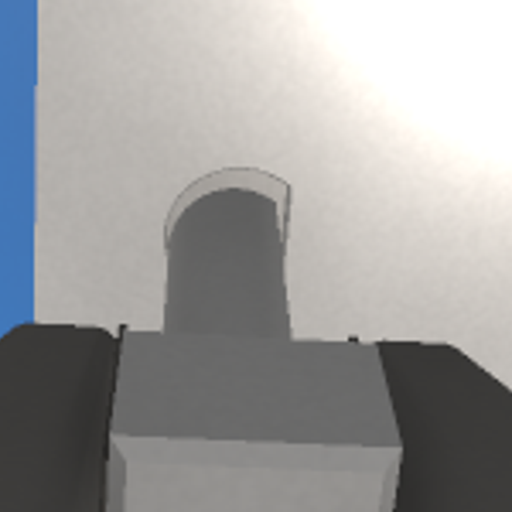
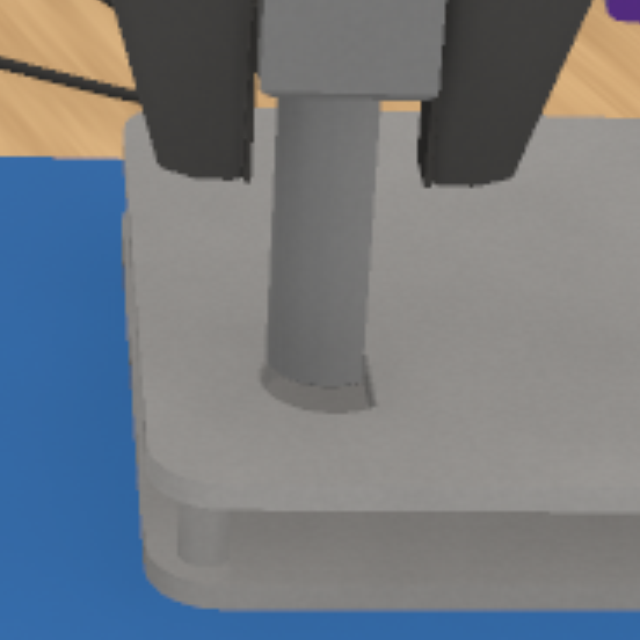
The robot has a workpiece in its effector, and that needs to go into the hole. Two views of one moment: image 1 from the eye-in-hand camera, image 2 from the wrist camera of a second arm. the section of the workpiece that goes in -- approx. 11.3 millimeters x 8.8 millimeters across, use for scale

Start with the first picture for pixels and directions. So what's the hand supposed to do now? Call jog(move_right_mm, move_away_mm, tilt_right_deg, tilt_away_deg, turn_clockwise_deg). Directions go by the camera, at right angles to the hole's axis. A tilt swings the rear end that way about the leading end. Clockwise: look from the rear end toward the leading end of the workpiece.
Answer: jog(0.5, 0.1, 0, 0, 0)
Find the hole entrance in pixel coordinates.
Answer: (239, 238)
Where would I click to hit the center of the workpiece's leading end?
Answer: (234, 247)
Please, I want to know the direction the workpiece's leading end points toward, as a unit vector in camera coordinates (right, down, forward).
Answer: [-0.07, -0.40, 0.91]
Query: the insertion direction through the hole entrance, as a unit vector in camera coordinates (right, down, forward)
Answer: [-0.08, -0.40, 0.91]
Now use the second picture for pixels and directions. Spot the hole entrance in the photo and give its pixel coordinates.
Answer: (328, 378)
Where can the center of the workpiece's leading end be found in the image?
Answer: (324, 359)
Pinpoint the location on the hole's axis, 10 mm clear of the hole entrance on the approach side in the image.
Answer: (334, 285)
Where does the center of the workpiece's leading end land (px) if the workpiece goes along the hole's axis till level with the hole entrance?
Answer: (323, 377)
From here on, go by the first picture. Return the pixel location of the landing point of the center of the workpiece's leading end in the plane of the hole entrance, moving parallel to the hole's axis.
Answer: (233, 237)
